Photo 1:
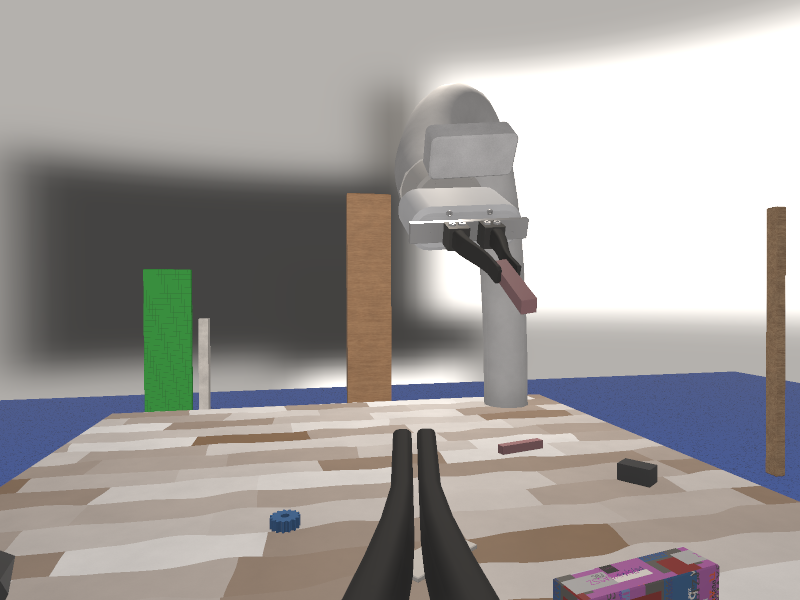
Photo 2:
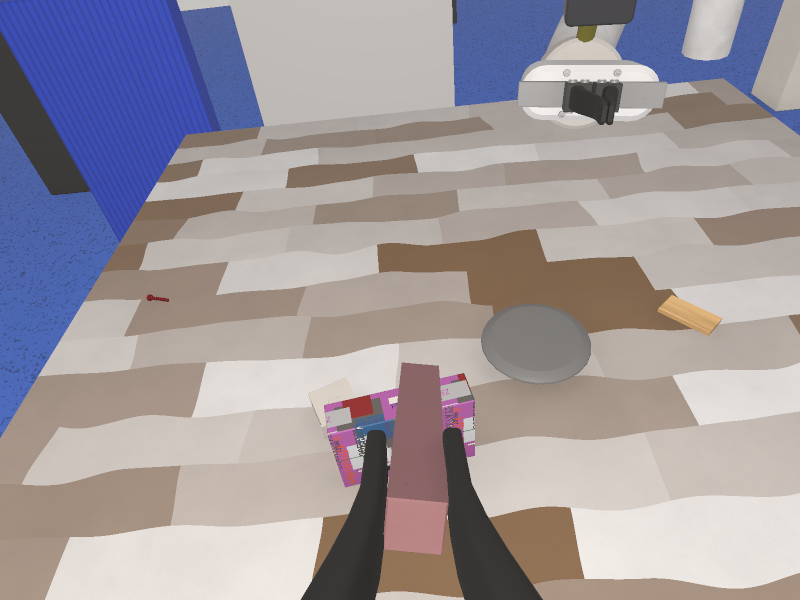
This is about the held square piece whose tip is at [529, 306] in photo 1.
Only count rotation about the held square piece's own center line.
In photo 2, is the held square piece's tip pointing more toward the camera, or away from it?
Away
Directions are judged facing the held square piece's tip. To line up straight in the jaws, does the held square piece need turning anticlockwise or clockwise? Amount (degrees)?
Clockwise, 6.5°
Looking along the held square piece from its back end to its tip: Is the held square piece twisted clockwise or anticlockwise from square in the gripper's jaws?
Clockwise
